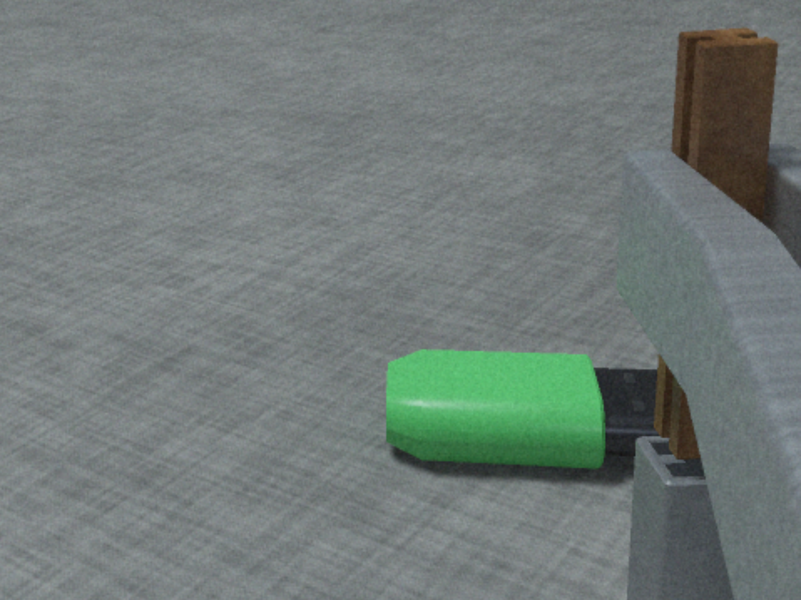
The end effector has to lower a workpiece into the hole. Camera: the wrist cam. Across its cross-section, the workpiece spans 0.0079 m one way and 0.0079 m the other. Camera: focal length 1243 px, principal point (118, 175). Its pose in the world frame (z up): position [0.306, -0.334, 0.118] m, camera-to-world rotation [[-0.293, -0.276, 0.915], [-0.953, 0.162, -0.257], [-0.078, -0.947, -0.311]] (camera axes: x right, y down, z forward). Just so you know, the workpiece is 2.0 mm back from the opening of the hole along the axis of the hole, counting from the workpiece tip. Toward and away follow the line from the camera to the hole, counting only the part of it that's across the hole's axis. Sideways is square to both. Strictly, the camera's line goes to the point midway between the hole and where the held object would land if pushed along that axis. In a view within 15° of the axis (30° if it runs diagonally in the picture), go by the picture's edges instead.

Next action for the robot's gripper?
It's lined up and straight, so guide it straight in.

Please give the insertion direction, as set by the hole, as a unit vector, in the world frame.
[0.00, 0.00, -1.00]

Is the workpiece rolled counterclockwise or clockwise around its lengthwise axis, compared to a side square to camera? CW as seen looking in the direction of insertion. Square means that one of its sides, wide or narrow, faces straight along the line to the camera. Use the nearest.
counterclockwise

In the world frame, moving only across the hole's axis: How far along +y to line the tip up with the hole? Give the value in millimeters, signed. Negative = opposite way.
0.0
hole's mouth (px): (696, 456)
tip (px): (696, 442)
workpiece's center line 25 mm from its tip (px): (710, 261)
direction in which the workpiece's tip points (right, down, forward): [0.08, 0.95, 0.31]
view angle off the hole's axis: 60°
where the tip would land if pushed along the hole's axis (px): (695, 456)
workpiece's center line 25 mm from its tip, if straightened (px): (710, 261)
